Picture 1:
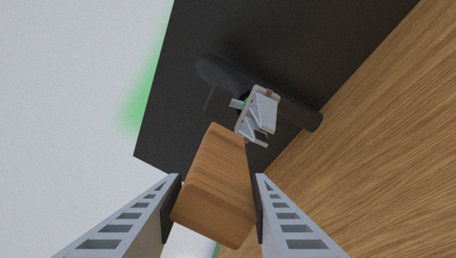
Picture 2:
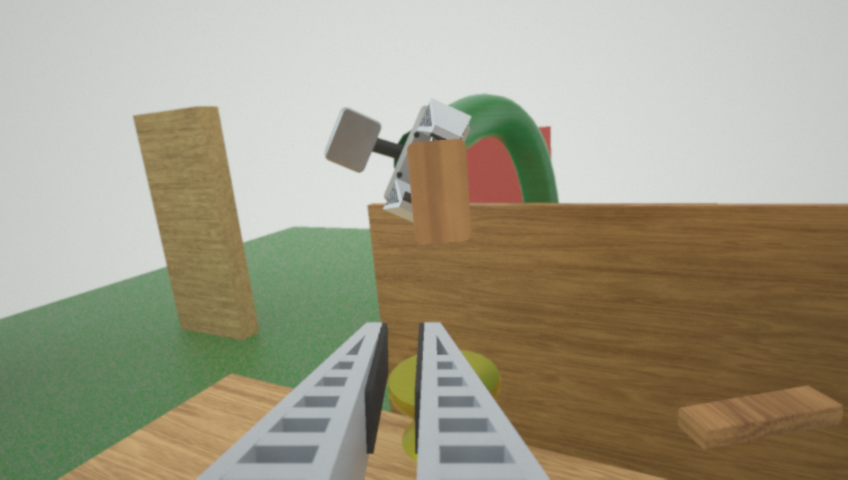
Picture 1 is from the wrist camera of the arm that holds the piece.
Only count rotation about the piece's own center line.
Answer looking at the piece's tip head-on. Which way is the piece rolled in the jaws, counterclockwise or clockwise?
counterclockwise

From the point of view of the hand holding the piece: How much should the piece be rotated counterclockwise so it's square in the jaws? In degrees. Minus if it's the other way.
29

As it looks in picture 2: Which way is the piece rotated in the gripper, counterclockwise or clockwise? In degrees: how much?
counterclockwise, 29 degrees

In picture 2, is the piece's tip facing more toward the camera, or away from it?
toward
